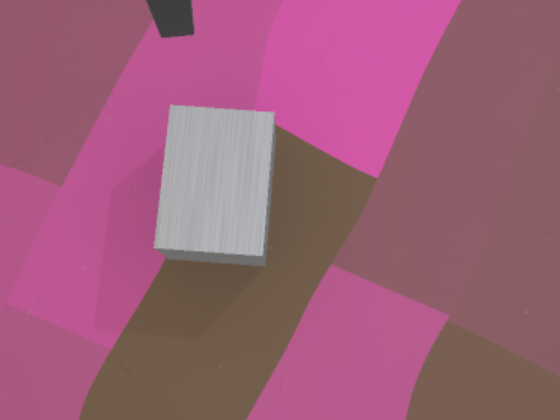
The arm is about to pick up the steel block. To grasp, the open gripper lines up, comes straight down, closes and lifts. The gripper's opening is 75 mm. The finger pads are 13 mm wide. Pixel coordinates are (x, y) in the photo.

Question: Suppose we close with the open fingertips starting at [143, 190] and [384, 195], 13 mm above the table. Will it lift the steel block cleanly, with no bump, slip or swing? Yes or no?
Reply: Yes
